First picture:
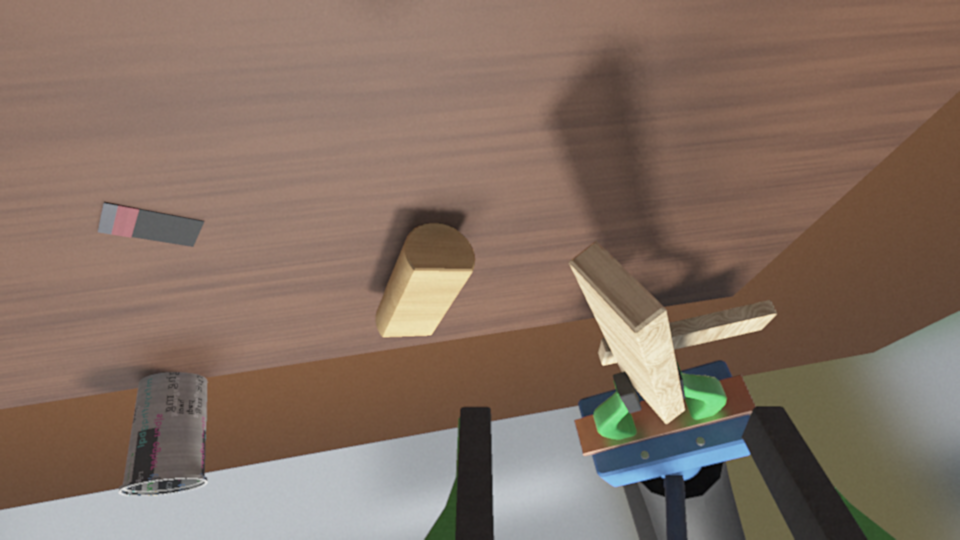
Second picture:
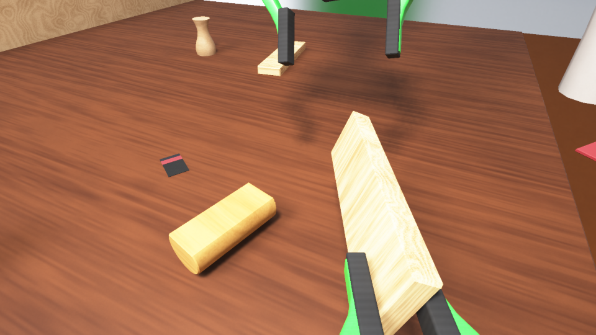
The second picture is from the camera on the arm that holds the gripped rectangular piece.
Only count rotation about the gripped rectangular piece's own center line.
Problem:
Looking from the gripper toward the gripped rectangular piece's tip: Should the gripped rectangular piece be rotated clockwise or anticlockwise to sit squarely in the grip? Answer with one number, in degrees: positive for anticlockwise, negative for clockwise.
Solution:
22
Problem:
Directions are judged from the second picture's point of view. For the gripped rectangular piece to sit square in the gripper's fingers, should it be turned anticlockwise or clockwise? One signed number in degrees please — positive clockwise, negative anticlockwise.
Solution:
-22
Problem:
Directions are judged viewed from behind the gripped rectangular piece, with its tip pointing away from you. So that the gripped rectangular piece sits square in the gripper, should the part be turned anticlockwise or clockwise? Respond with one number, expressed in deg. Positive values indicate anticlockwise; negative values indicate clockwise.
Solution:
22
